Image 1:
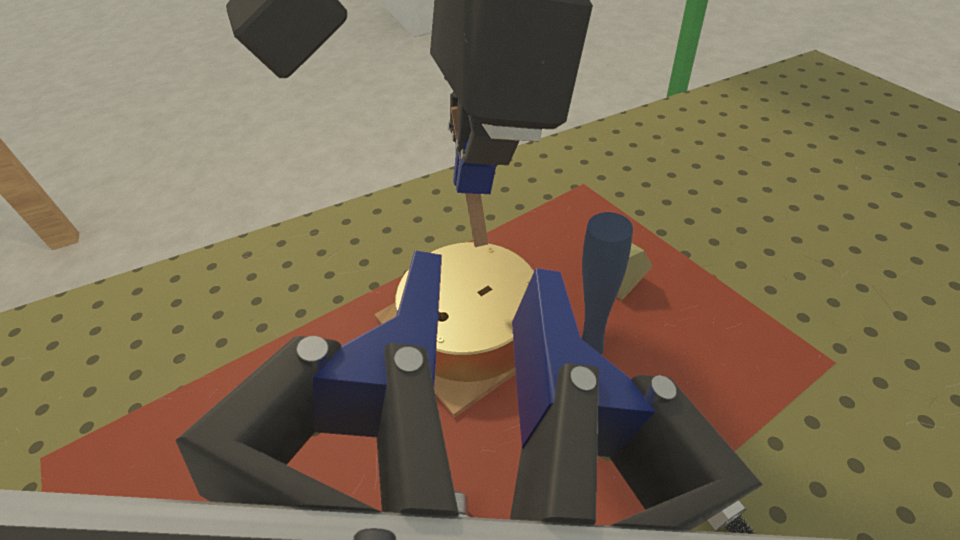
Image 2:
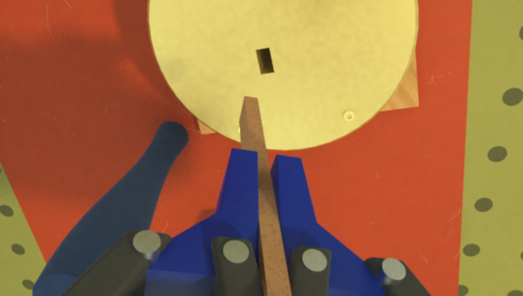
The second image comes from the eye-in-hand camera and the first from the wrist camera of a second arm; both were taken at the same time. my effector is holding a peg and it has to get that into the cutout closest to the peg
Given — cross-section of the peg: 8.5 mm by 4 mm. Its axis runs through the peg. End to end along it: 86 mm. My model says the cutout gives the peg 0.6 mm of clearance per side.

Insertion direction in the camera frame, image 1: [0.06, 0.70, 0.71]

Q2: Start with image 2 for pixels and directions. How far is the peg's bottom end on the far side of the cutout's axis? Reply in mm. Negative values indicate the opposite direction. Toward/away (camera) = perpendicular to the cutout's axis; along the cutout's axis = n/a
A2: 0
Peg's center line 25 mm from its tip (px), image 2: (253, 151)
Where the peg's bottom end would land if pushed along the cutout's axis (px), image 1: (485, 290)
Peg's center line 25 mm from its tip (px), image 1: (475, 209)

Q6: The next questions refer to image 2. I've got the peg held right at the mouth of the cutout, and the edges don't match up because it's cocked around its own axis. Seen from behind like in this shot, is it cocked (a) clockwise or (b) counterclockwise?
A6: a

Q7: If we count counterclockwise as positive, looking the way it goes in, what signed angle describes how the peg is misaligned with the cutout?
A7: -24°
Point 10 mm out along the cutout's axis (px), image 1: (483, 280)
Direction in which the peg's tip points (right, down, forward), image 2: [-0.08, -0.50, 0.86]
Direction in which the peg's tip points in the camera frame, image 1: [0.13, 0.82, 0.56]
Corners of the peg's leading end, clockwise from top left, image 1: (473, 244), (487, 241), (488, 244), (474, 247)
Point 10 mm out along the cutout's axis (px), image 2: (261, 70)
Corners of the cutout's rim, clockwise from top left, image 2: (255, 50), (269, 47), (274, 72), (260, 74)

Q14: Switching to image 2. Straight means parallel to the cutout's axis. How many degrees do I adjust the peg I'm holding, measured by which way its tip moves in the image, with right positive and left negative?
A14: 11°
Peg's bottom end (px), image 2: (248, 109)
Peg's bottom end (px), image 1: (481, 244)
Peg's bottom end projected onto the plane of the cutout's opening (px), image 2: (265, 62)
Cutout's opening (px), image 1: (484, 290)
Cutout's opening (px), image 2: (264, 61)

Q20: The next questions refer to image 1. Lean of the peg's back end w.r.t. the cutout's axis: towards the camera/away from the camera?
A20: Away

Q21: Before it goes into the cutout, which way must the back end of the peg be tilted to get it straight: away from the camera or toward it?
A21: The back end must be tilted 11° toward the camera.
